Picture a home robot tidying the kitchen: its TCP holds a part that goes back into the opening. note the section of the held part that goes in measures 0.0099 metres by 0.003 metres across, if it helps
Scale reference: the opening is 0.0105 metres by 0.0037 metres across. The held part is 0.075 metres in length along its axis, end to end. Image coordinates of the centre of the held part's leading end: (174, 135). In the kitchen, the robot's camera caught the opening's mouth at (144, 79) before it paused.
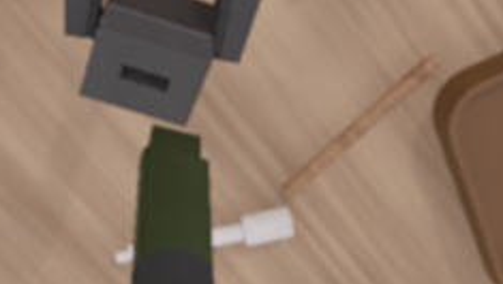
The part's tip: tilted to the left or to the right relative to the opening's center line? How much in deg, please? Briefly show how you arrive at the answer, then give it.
Tip at (174, 135)
30 mm back along its center line: (173, 237)
If it were straight, that would be at (164, 235)
The difference has a component of 8.7 px to the right
At about 5.92 px/mm, that's 8.7 / 5.92 = 1.5 mm
Its back end leans asin(1.5 / 30) = 3° that way, so its tip points to the left
Answer: 3° left
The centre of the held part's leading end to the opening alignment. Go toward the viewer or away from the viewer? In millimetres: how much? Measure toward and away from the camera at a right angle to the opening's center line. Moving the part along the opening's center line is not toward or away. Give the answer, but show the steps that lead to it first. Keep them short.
Tip at (174, 135), opening at (144, 79)
Gap along the axis ≈ 17.3 mm
Pushed straight in, it lands at (179, 89)
Its miss has a component of 5.8 px away from the viewer
Scale that way ≈ 4.02 px/mm
Offset = 5.8 / 4.02 = 1.4 mm
Answer: 1.4 mm toward
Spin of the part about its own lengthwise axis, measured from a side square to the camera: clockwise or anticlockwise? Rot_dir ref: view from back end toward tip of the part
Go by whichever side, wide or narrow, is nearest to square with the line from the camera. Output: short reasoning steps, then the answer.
Across its tip, its midline runs from (151, 129) to (197, 141)
Square to the camera, that would run from (150, 135) to (198, 135)
So it's rolled about 16° clockwise
Answer: clockwise
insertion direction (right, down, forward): [0.04, -0.56, 0.82]
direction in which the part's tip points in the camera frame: [0.00, -0.57, 0.82]
